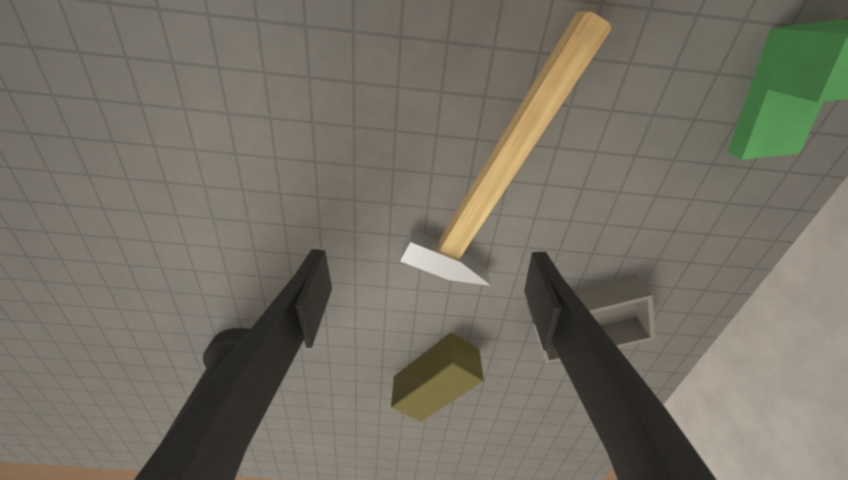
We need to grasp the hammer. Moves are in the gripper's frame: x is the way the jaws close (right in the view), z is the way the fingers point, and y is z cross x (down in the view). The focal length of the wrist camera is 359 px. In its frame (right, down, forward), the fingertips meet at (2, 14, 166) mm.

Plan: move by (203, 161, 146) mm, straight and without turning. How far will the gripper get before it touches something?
About 226 mm

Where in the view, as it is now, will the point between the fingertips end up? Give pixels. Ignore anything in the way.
(622, 307)
